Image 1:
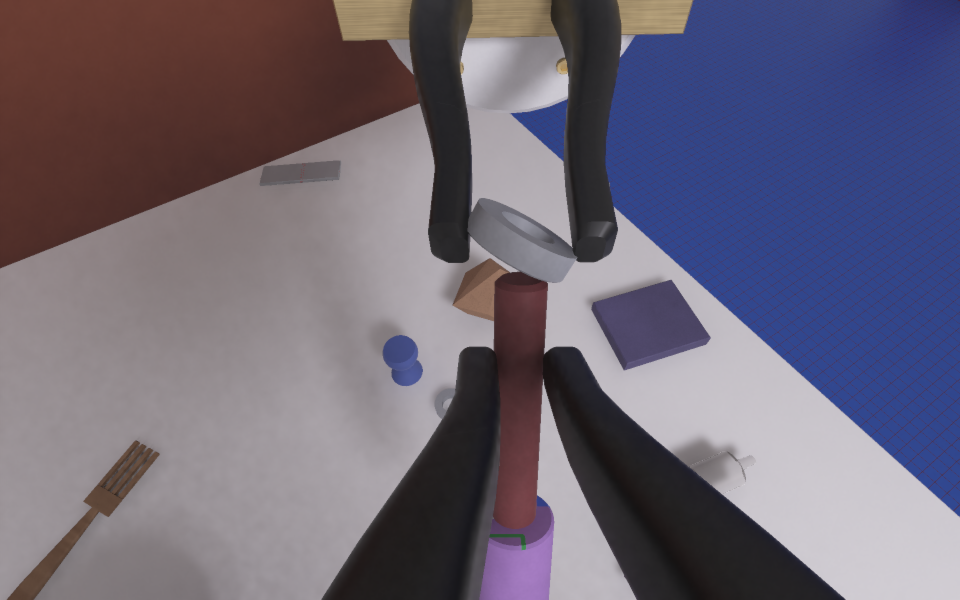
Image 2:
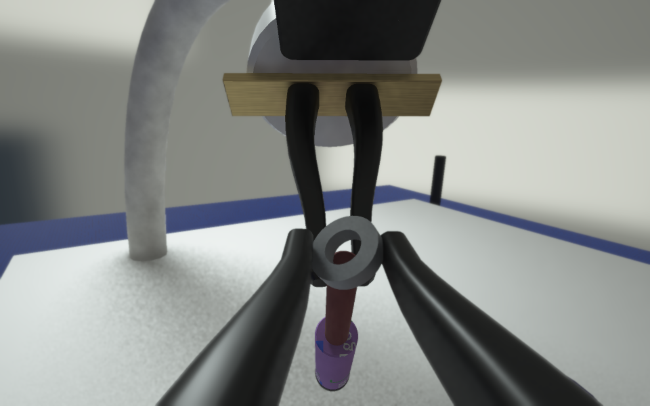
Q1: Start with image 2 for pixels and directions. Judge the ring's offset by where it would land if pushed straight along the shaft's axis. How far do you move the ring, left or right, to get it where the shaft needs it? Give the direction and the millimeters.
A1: 1.4 mm left
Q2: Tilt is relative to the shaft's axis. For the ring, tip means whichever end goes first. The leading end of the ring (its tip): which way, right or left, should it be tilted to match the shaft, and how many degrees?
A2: Left, 28°
